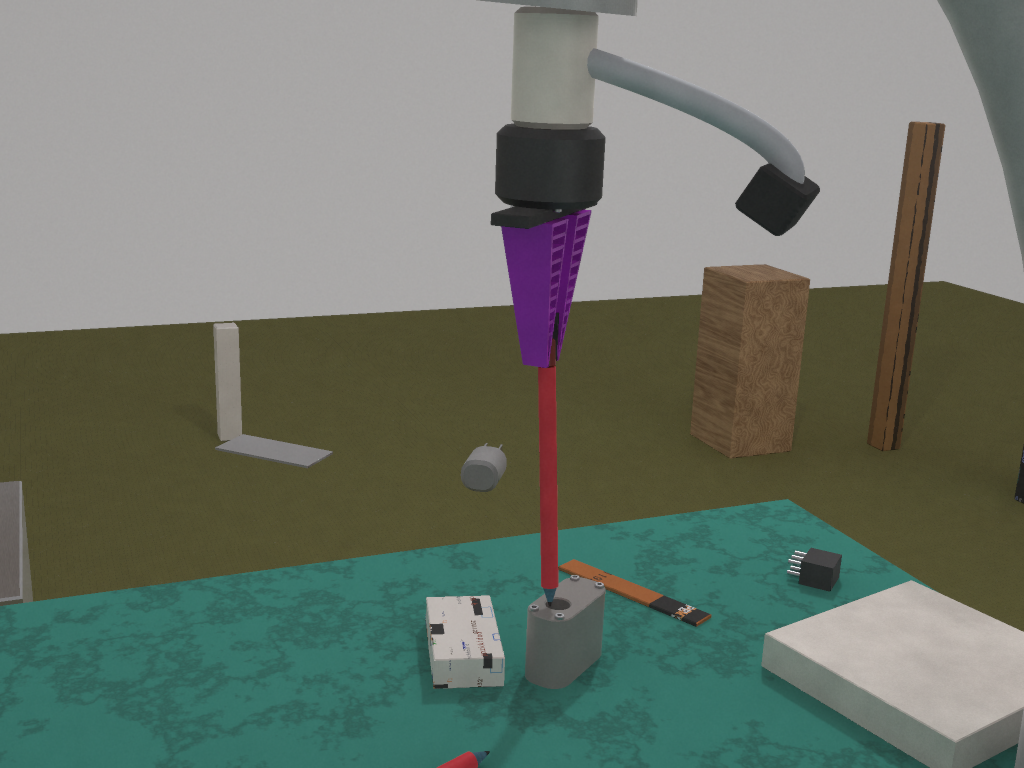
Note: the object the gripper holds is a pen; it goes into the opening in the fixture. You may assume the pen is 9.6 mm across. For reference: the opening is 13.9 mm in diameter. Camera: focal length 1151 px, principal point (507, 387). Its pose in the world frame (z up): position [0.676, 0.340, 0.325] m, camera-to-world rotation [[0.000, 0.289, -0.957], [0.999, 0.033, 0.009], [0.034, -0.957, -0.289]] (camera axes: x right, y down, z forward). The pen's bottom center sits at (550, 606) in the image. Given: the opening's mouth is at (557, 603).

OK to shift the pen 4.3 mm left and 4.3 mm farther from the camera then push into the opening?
Not yet. That move goes the wrong way. Swing the pen's top 3° right and 7° closer to the camera, pivoting on its bottom. Move the pen 4.3 mm right and 4.3 mm farther from the camera. Then push it straight in.

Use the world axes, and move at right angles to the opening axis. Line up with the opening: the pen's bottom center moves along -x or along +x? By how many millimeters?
-x, 4.0 mm

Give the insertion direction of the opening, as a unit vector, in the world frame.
[0.00, 0.00, -1.00]

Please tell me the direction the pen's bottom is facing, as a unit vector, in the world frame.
[0.13, 0.05, -0.99]

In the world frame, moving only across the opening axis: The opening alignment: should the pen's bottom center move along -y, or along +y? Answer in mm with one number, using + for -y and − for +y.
-4.5

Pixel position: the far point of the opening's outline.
(558, 597)

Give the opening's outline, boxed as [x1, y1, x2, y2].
[545, 597, 570, 609]

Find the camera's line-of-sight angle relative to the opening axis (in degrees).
63°

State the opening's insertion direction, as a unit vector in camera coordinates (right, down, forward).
[-0.03, 0.96, 0.29]

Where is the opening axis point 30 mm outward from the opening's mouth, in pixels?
(560, 554)

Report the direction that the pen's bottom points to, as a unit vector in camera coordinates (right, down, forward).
[0.02, 0.99, 0.16]

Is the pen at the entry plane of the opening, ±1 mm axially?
Yes

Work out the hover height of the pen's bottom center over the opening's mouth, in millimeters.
0.2 mm

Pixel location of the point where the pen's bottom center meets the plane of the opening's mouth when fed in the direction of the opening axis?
(550, 606)

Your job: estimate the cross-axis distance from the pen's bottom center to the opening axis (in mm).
6.1 mm
